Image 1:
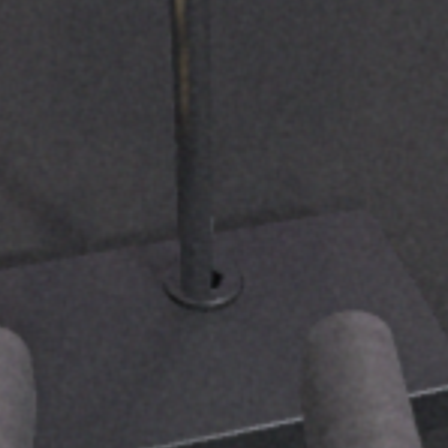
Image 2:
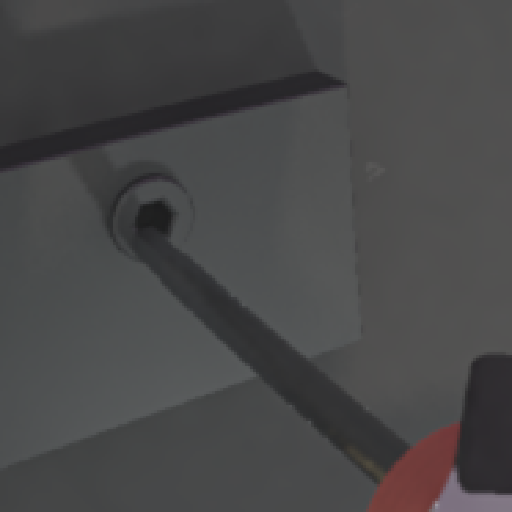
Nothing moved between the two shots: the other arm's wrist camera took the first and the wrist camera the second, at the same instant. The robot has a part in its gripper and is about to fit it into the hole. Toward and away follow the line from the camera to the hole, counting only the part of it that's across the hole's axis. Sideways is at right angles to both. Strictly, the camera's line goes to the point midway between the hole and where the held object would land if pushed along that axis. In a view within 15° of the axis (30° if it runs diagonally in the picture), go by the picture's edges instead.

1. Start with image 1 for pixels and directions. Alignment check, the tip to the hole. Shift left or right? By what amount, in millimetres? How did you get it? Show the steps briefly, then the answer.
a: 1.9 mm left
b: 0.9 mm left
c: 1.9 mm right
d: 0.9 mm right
Tip at (196, 287), hole at (203, 276)
Gap along the axis ≈ 0.2 mm
Pushed straight in, it lands at (196, 288)
Its miss has a component of 6.4 px left
Scale that way ≈ 7.26 px/mm
Offset = 6.4 / 7.26 = 0.9 mm
=> d
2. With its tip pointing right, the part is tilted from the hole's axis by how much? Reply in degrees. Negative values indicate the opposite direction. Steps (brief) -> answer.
Tip at (196, 287)
30 mm back along its center line: (192, 104)
If it were straight, that would be at (201, 103)
The difference has a component of 9.4 px left
At about 8.34 px/mm, that's 9.4 / 8.34 = 1.1 mm
Its tail end leans asin(1.1 / 30) = 2° that way, so its tip points right
=> 2
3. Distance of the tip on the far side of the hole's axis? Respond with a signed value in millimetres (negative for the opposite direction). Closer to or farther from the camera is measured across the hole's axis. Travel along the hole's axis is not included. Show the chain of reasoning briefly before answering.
Image 1: tip at (196, 287), hole at (203, 276)
Image 2: tip at (146, 242), hole at (155, 221)
Let g be the gap along the axis, d the offset away from image 1's camera, and s the offset to the right in image 1
s ≈ -0.9 mm
In image 1 it looks -1.6 mm out along the axis: 0.75 g + 0.66 d = -1.6
In image 2 it looks 0.7 mm out along the axis: 0.51 g - 0.45 d + 0.74 s = 0.7
Solving: g = 0.3 mm, d = -2.7 mm
=> -2.7
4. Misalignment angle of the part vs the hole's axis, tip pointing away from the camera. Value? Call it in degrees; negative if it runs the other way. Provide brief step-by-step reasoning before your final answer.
Tip at (196, 287)
30 mm back along its center line: (192, 104)
If it were straight, that would be at (201, 103)
The difference has a component of 1.6 px closer to the camera
At about 4.53 px/mm, that's 1.6 / 4.53 = 0.4 mm
Its tail end leans asin(0.4 / 30) = 1° that way, so its tip points farther from the camera
=> 1
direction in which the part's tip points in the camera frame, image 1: [0.04, 0.70, 0.71]
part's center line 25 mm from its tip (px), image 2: (230, 320)
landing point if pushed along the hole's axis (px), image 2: (145, 242)
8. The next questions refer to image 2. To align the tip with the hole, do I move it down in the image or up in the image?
up
